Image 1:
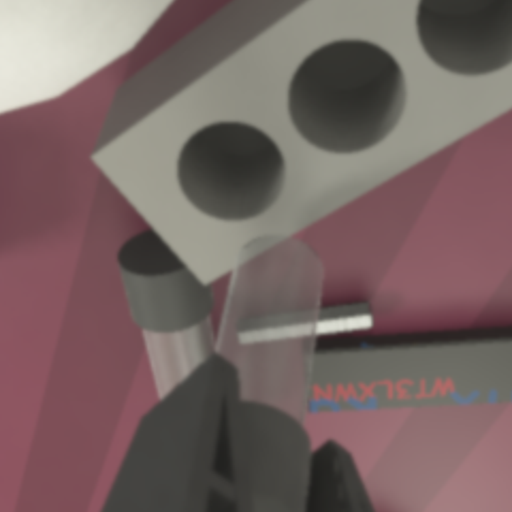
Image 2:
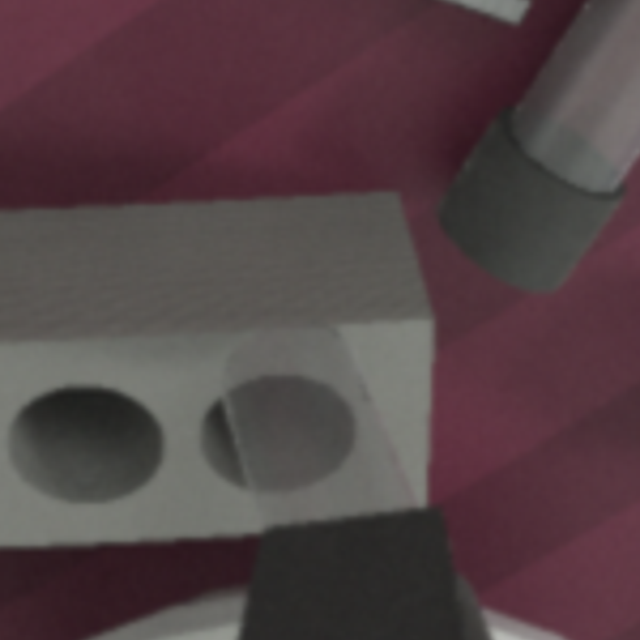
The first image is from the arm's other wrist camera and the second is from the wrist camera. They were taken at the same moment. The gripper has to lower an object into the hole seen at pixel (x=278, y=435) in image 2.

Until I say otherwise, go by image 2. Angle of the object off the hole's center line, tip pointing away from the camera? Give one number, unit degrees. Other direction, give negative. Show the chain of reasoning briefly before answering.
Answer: Tip at (288, 373)
20 mm back along its center line: (330, 493)
If it were straight, that would be at (309, 498)
The difference has a component of 0.8 px toward the camera
At about 7.33 px/mm, that's 0.8 / 7.33 = 0.1 mm
Its back end leans asin(0.1 / 20) = 0° that way
Answer: 0
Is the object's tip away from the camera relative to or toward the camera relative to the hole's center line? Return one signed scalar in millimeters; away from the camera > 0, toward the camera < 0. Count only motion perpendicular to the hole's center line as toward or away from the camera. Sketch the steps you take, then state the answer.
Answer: Image 2: tip at (288, 373), hole at (278, 435)
Image 1: tip at (279, 267), hole at (231, 173)
Let g be the gap along the axis, d the offset away from image 2's camera, and s the offset to the right in image 2
s ≈ 2.2 mm
In image 2 it looks -6.5 mm out along the axis: 0.66 g + 0.75 d - 0.01 s = -6.5
In image 1 it looks 14.1 mm out along the axis: 0.49 g - 0.56 d + 0.67 s = 14.1
Solving: g = 7.9 mm, d = -15.6 mm
Answer: -15.6
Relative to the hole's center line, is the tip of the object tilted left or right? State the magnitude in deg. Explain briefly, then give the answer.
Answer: Tip at (288, 373)
20 mm back along its center line: (330, 493)
If it were straight, that would be at (309, 498)
The difference has a component of 21.9 px right
At about 10.21 px/mm, that's 21.9 / 10.21 = 2.1 mm
Its back end leans asin(2.1 / 20) = 6° that way, so its tip points left
Answer: Left, 6 degrees
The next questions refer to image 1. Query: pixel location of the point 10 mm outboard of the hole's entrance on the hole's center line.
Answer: (226, 204)
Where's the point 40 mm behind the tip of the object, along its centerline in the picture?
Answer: (247, 447)
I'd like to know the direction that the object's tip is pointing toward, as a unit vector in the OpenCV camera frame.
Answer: [0.16, -0.75, 0.64]
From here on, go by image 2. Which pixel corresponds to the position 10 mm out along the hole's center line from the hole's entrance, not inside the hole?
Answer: (287, 493)
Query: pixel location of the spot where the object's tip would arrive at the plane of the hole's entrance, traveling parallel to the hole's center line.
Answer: (281, 328)
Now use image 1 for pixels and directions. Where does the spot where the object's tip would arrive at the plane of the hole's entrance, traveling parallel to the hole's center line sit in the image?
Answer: (280, 241)
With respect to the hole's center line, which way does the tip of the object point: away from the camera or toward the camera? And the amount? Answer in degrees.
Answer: Toward, 5 degrees
